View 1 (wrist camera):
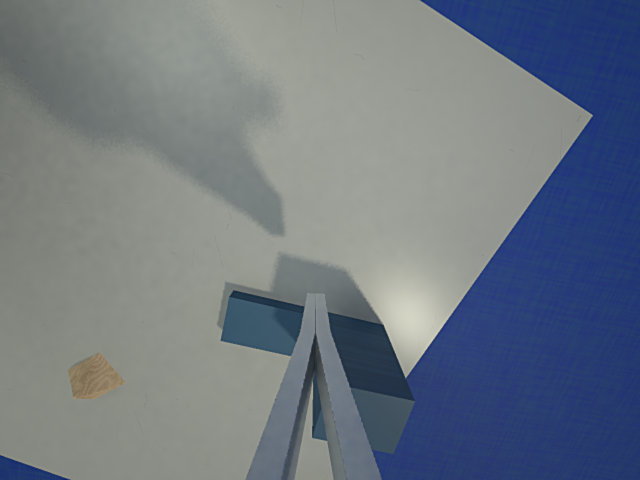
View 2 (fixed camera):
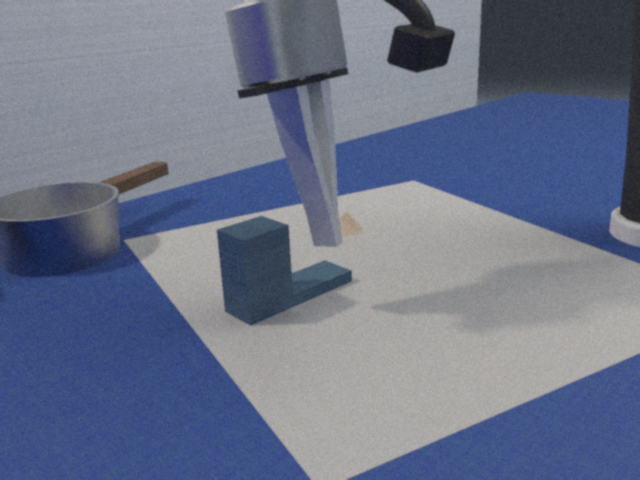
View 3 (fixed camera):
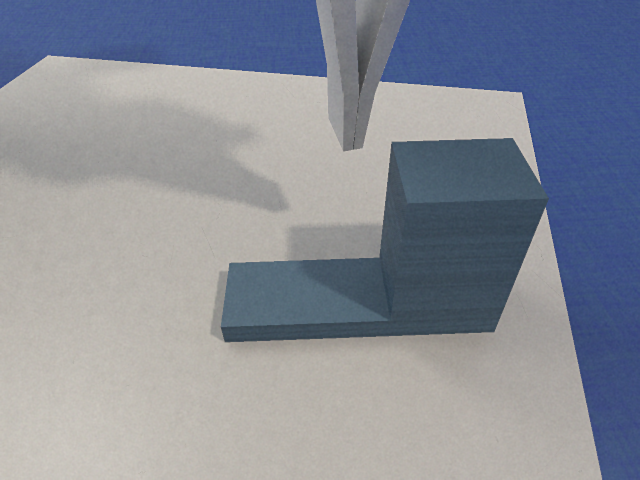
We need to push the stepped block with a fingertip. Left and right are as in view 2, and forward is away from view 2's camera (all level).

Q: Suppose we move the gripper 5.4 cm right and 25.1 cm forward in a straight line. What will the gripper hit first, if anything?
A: Nothing
